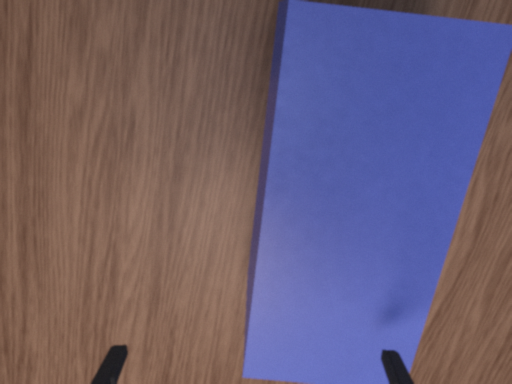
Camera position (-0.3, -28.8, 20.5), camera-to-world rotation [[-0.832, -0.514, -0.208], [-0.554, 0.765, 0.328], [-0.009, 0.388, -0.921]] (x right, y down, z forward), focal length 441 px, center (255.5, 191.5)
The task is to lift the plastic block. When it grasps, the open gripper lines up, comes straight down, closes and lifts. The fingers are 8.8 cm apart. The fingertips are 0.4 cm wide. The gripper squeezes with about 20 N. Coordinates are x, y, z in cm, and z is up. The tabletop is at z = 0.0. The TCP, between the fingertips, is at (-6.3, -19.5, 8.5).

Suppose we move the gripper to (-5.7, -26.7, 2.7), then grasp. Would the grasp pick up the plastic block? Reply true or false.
true

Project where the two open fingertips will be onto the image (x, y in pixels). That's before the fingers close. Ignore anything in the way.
(234, 128) and (447, 132)

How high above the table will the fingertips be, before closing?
2.7 cm
